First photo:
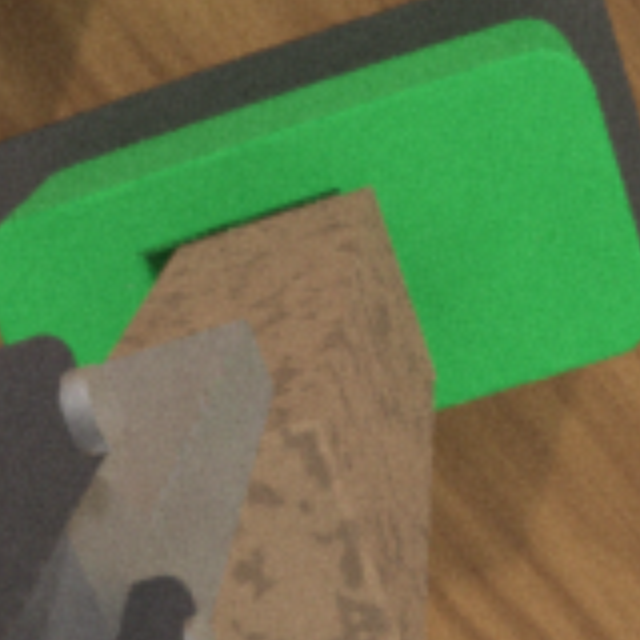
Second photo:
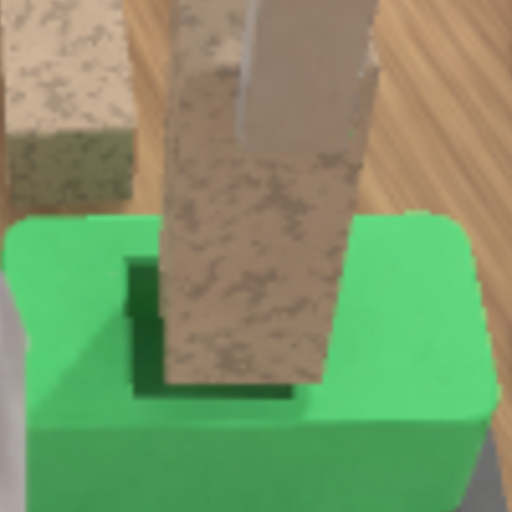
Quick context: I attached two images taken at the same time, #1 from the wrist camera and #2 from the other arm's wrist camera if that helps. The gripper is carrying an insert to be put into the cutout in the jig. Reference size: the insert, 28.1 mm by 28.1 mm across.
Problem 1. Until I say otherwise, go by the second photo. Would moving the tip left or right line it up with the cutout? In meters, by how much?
left, 0.0057 m

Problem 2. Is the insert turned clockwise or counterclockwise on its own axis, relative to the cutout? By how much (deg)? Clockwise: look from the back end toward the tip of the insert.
0°

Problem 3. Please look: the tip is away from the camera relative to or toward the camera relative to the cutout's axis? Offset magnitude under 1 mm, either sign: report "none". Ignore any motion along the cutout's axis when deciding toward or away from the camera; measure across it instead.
away

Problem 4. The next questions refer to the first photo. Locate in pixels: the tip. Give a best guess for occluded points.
(308, 308)

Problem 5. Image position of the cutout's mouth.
(270, 320)

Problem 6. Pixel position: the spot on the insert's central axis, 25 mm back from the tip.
(290, 366)

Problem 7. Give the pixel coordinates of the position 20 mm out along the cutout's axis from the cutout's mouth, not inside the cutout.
(255, 366)

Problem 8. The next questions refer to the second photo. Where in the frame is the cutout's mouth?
(205, 324)

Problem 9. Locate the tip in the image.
(237, 317)

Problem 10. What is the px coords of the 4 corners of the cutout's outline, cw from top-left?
(127, 260), (275, 259), (289, 393), (132, 394)

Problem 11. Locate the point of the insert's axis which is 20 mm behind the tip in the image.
(244, 258)

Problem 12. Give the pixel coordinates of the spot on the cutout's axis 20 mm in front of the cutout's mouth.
(212, 266)

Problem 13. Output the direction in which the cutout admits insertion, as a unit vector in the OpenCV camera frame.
[0.01, 0.68, 0.73]

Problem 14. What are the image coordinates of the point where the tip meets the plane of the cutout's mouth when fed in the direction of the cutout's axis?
(237, 322)

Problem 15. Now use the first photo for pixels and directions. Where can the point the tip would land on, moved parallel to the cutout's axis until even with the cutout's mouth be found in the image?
(309, 305)
